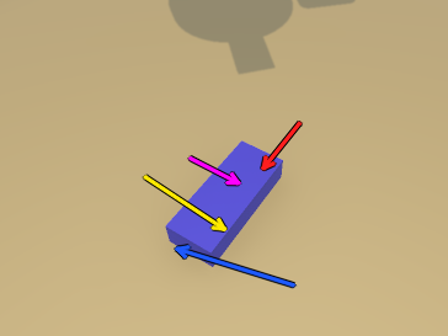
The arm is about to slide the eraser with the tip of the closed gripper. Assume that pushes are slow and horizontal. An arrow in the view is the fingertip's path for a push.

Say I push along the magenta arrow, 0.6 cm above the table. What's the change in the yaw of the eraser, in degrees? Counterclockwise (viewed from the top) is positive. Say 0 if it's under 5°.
-23
